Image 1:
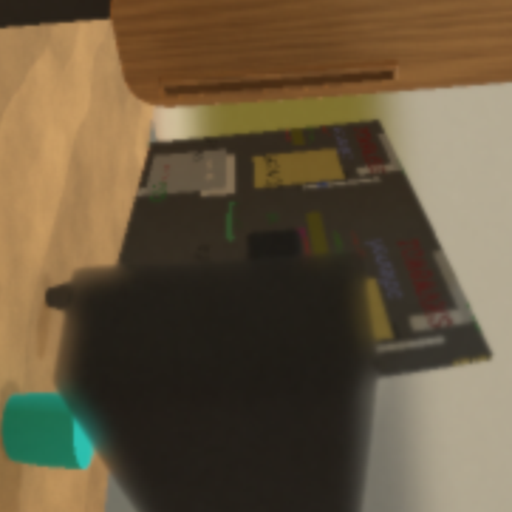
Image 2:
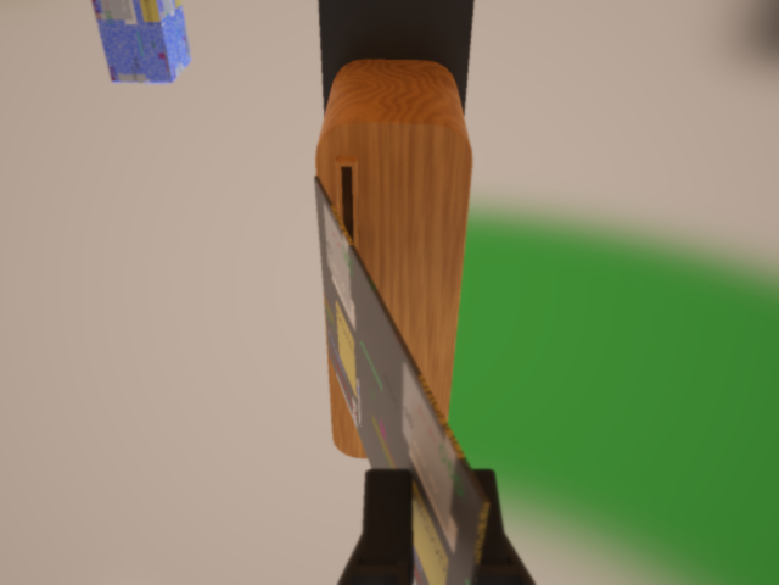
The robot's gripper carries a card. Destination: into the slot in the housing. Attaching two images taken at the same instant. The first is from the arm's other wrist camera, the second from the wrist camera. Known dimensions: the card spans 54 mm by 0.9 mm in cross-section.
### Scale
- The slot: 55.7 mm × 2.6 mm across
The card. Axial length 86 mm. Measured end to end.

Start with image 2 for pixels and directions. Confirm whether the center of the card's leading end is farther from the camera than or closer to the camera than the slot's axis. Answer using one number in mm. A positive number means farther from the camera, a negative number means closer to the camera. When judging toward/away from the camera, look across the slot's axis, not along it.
-3
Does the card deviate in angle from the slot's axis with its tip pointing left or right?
Left
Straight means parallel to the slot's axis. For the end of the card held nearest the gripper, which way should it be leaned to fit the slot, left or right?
left
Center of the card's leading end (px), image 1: x=264, y=132
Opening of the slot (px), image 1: x=279, y=83
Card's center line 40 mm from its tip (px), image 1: x=272, y=216
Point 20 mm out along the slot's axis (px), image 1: x=283, y=139
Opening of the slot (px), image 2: x=349, y=263
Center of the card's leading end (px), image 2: x=323, y=274
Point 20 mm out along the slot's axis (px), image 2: x=344, y=310
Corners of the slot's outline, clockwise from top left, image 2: x=340, y=166, x=351, y=166, x=356, y=343, x=347, y=343
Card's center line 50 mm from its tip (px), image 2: x=388, y=425
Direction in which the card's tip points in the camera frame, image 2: [-0.33, -0.58, 0.75]
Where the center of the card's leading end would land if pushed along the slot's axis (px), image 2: x=327, y=249
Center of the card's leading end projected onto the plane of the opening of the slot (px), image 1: x=263, y=102
